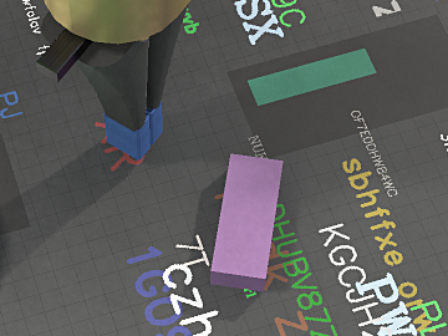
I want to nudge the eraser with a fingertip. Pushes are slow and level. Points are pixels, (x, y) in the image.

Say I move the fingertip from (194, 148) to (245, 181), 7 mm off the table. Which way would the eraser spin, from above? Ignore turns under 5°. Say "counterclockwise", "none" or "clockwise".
clockwise
